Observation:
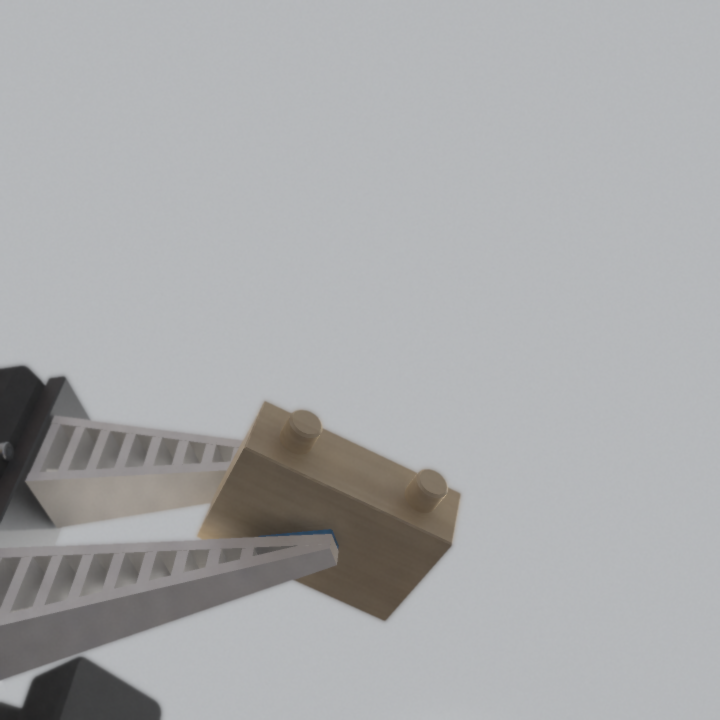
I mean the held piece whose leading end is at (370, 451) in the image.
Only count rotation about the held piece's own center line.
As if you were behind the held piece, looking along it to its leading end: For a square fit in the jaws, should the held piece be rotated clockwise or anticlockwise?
clockwise
